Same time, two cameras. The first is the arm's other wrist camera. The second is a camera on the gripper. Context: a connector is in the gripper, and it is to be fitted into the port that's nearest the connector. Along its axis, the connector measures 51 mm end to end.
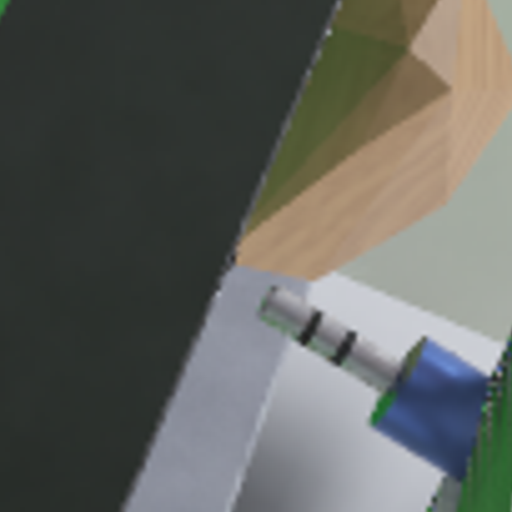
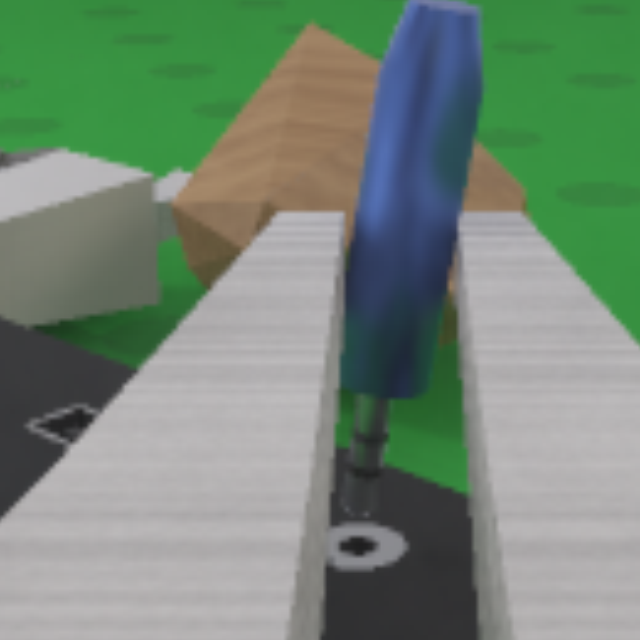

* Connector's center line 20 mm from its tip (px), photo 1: (452, 415)
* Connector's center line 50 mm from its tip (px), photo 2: (443, 9)
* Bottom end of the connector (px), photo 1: (264, 299)
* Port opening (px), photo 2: (357, 546)

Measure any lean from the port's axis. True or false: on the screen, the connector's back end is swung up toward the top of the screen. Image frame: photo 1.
False

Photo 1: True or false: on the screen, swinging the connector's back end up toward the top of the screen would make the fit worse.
False
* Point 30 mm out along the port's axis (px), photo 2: (355, 257)
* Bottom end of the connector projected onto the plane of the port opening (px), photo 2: (357, 546)
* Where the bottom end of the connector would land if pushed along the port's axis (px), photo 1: (222, 281)
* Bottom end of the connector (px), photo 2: (357, 509)
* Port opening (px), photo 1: (221, 281)

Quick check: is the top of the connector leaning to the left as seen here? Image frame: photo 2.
No.
